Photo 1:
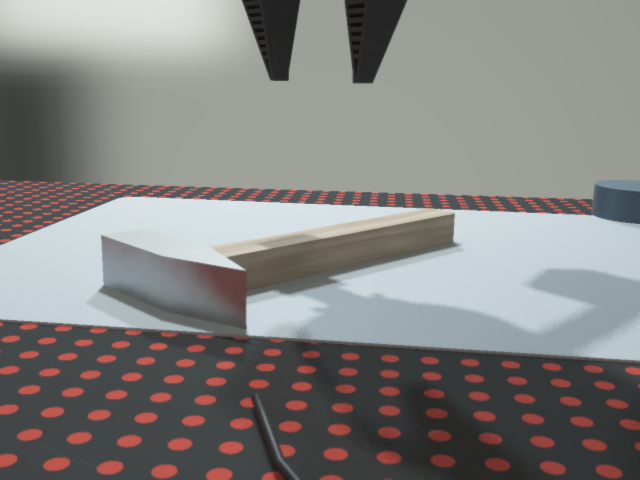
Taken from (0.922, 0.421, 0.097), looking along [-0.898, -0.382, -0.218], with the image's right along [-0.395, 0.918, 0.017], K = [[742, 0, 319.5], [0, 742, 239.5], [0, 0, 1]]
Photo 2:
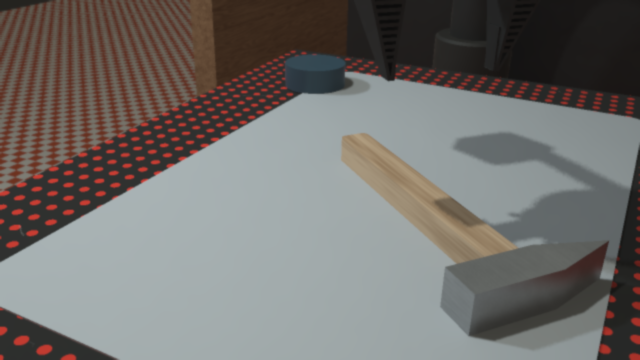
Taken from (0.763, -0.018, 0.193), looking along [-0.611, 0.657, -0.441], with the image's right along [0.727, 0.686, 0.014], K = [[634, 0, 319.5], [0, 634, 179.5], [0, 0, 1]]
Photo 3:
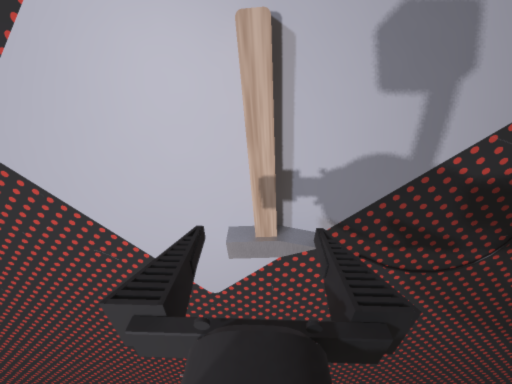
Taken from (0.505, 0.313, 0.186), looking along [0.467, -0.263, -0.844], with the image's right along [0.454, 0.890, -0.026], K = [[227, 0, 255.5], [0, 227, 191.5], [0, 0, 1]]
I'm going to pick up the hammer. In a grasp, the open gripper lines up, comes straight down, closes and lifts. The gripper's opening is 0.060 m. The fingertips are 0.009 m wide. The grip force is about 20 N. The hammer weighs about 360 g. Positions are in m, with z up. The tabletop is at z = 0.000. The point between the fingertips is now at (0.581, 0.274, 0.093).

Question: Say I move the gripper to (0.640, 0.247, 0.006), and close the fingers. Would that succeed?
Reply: Yes
